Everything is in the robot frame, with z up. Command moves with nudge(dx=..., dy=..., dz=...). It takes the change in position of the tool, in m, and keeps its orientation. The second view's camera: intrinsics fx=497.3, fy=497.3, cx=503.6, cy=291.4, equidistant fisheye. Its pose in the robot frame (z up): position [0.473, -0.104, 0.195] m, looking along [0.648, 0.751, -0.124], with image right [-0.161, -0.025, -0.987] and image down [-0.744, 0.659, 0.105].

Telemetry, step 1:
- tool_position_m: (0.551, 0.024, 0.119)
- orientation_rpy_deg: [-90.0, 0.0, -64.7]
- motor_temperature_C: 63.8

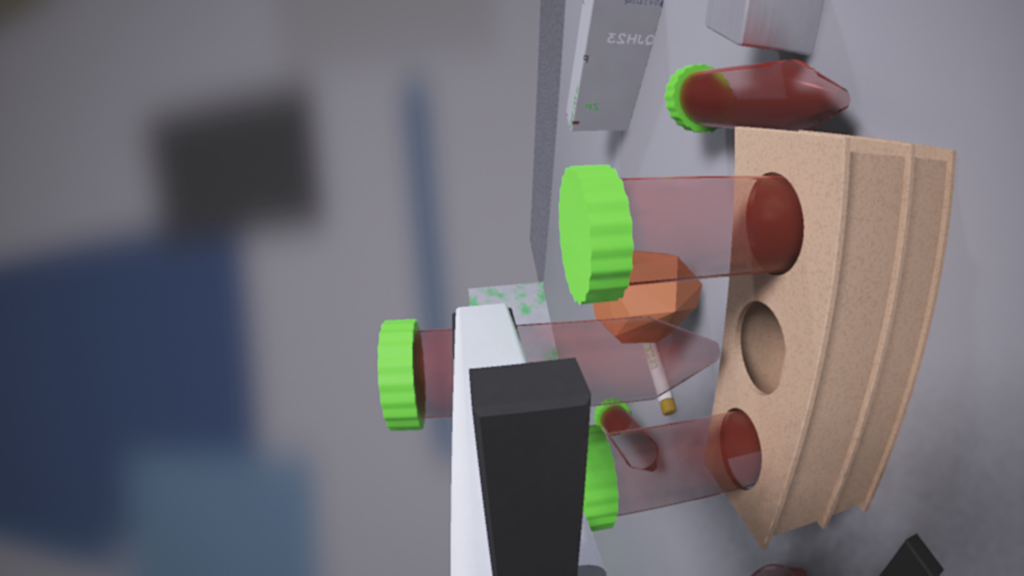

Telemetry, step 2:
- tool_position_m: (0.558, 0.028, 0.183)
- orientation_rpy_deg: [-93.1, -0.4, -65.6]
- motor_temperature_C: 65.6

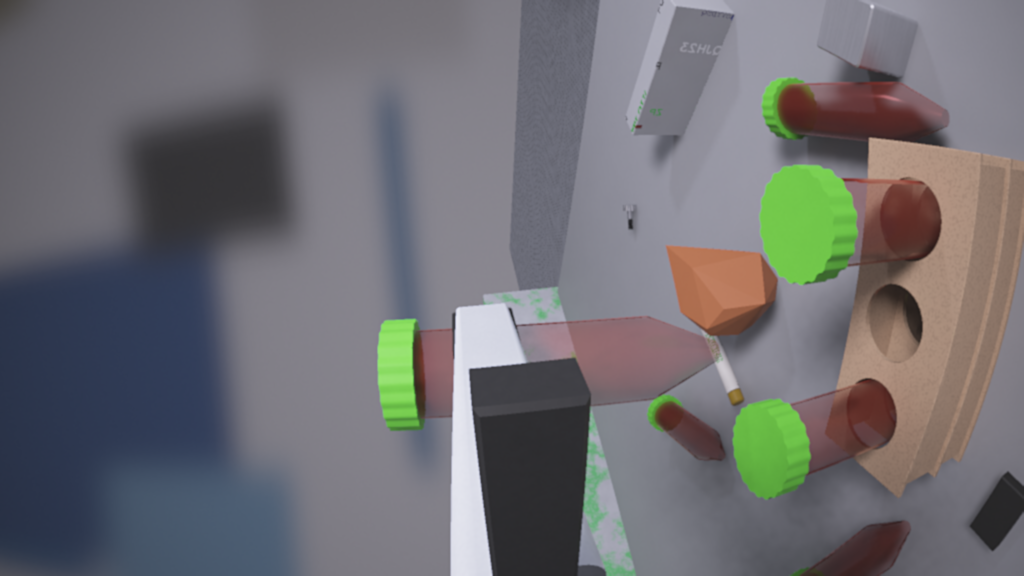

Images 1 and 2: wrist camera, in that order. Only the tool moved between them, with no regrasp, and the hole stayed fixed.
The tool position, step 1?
(0.551, 0.024, 0.119)

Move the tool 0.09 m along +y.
nudge(dx=0.000, dy=0.090, dz=0.000)
